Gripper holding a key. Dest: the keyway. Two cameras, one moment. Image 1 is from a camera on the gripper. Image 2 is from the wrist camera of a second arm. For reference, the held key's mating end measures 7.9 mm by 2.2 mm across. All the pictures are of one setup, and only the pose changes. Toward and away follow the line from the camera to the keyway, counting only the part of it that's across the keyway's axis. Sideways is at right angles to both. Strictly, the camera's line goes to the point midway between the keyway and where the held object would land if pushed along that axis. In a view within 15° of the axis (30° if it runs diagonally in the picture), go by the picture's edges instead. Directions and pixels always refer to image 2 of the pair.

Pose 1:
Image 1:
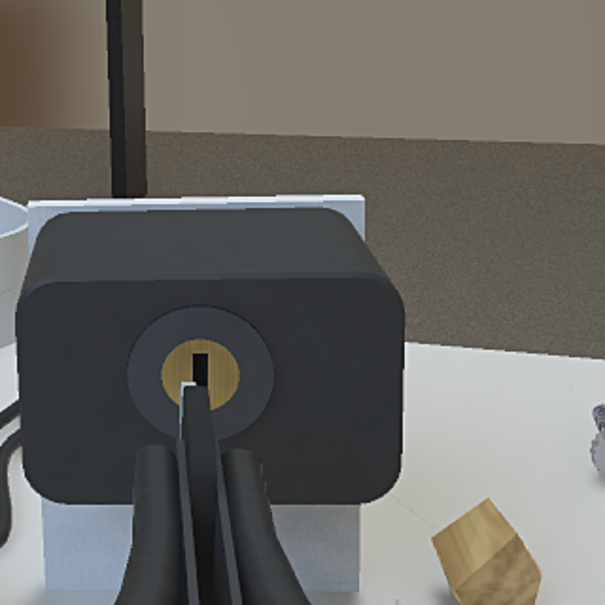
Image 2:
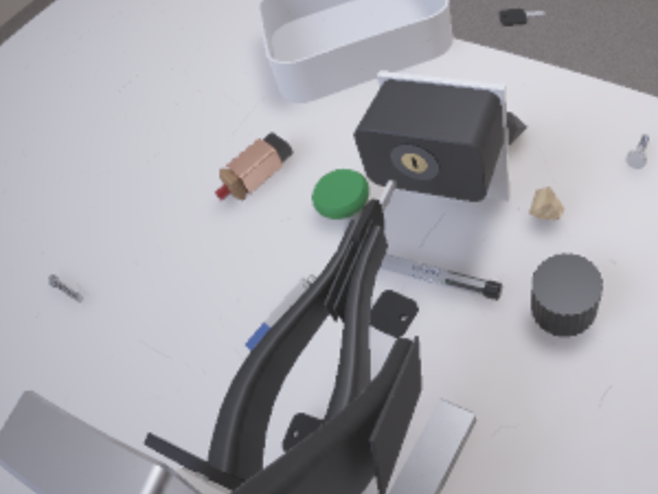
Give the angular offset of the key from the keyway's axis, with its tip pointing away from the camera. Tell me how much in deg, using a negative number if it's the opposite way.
+1

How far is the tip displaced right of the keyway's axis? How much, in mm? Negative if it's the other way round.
-5.3

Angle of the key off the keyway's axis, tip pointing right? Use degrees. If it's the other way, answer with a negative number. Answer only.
+1

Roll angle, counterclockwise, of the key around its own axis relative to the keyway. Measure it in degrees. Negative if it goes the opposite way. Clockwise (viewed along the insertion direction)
-3

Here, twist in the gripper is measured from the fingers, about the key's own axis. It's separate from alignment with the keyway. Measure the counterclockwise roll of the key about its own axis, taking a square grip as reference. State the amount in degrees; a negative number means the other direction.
0
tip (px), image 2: (393, 182)
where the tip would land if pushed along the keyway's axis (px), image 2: (406, 154)

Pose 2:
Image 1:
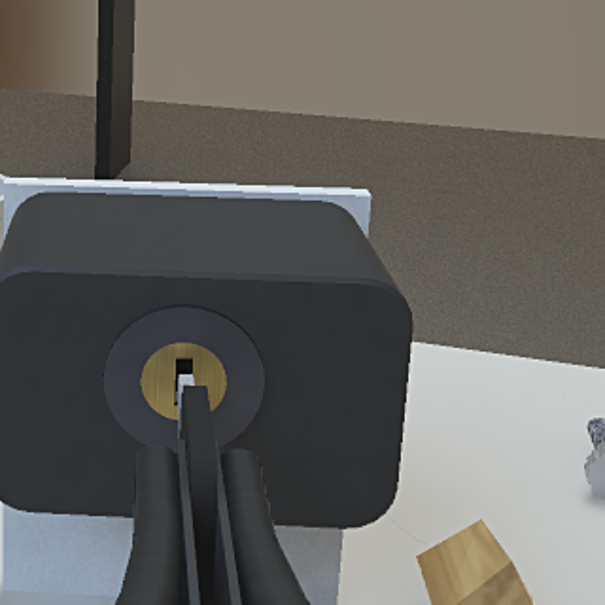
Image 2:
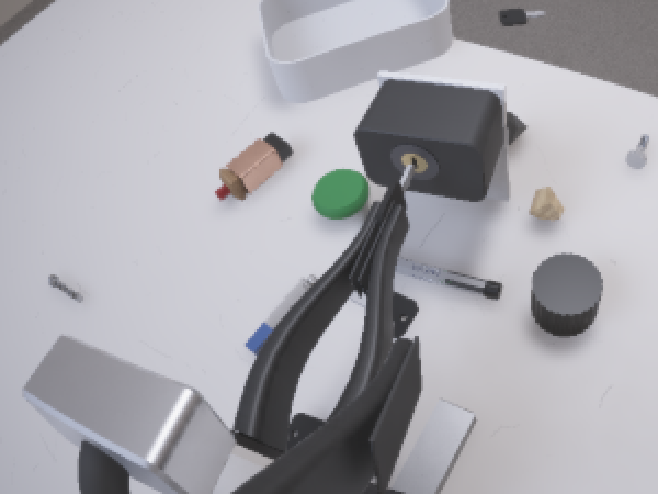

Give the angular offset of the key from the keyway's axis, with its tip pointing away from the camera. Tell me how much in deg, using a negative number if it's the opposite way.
0

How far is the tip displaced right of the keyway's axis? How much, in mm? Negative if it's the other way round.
0.0

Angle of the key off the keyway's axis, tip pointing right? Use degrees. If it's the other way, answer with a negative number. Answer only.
0

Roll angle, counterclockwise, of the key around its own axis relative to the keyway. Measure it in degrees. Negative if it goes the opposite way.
0

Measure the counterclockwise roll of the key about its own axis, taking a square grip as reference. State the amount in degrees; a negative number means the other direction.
0
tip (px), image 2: (413, 165)
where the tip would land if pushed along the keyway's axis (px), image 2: (414, 162)

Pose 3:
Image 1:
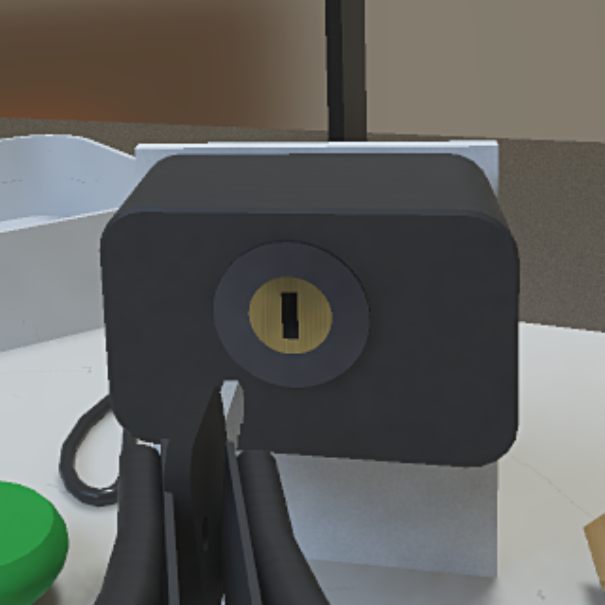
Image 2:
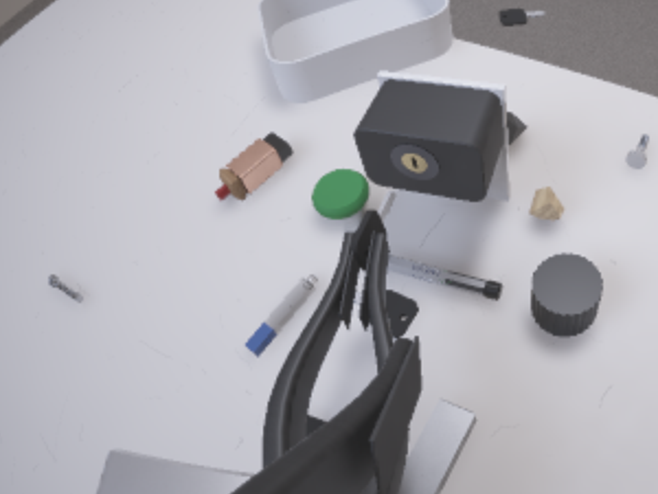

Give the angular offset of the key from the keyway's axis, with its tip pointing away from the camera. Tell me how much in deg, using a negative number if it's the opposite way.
-1

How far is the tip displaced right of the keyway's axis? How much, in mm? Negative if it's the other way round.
-3.5

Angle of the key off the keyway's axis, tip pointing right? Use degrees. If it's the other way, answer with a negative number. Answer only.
+1

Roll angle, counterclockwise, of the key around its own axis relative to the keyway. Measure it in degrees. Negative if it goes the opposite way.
+4

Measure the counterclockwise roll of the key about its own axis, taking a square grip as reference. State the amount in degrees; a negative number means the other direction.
+9
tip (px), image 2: (393, 192)
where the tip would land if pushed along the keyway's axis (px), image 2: (403, 170)

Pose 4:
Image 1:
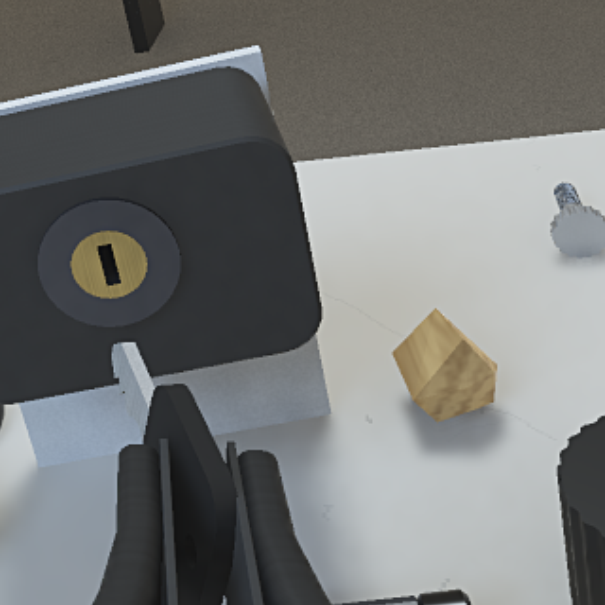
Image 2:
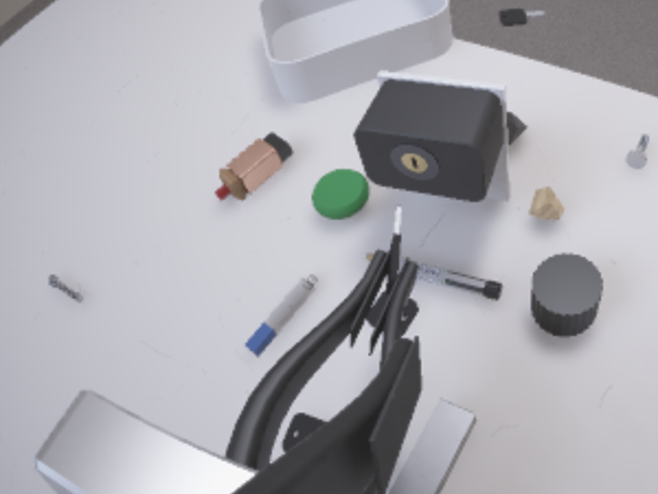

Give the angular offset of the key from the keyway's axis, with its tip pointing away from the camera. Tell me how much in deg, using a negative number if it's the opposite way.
-5

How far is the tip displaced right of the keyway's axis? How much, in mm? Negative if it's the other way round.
+1.4

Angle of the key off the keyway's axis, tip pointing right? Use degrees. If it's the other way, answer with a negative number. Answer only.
-16

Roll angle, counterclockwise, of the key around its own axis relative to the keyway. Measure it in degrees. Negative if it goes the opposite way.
-20

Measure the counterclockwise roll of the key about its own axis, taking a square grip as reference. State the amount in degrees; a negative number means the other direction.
-7
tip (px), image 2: (398, 204)
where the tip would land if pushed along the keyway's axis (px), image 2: (417, 163)

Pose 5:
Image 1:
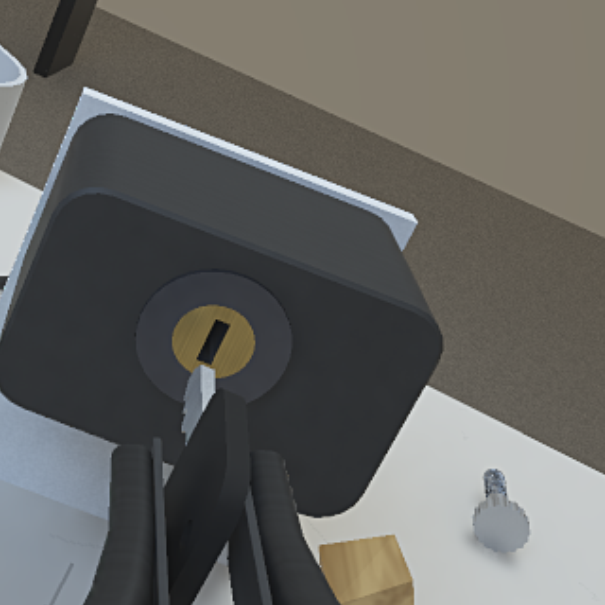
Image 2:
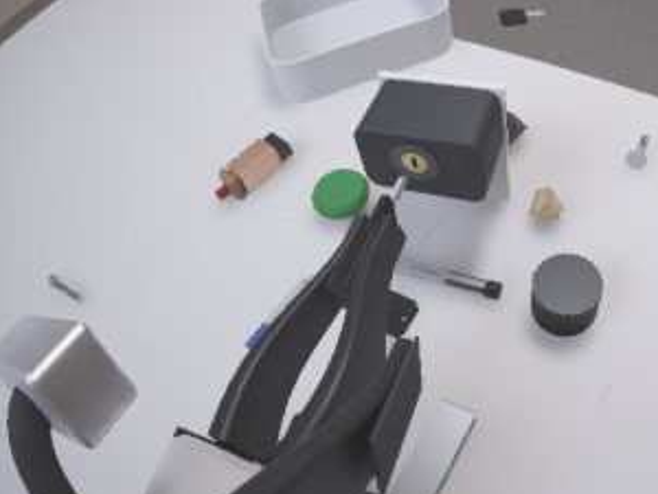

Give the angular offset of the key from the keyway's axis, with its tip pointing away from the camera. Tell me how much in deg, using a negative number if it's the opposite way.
-1

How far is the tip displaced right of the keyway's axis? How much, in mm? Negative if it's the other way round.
-1.2

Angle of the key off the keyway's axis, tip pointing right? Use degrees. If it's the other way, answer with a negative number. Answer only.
+2

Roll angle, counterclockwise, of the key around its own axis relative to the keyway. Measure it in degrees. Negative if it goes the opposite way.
-1

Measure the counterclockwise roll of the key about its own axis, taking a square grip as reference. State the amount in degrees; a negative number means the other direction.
-21
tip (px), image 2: (404, 178)
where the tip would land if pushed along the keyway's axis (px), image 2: (411, 164)

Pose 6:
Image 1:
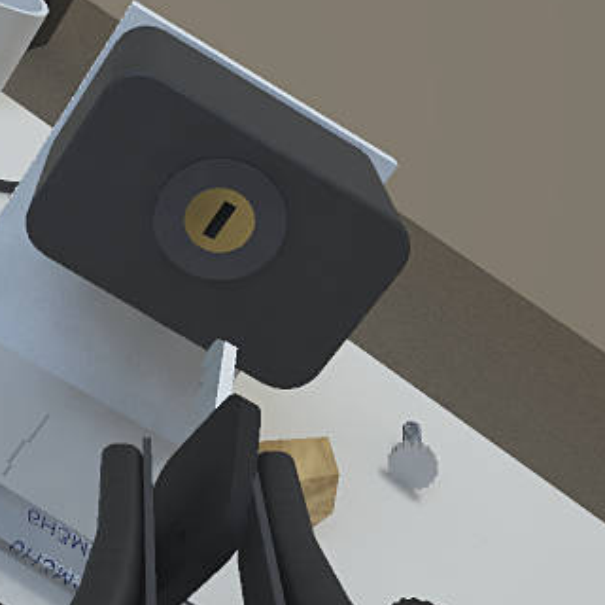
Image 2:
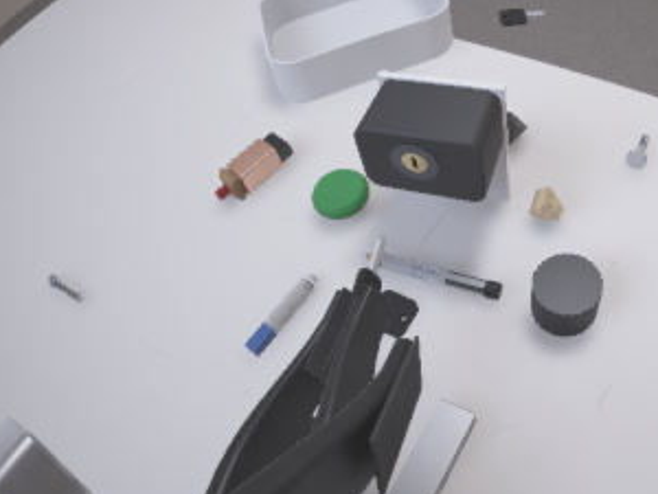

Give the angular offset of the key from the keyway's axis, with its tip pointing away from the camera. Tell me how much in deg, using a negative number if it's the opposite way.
-13

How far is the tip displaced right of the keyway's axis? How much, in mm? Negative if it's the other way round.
+0.9

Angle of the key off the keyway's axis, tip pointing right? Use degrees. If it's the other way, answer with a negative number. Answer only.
-6

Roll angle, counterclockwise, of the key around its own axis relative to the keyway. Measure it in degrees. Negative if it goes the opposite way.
+1

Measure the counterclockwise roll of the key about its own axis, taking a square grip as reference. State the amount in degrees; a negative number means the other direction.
-28
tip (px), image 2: (383, 236)
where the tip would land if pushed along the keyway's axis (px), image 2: (415, 166)
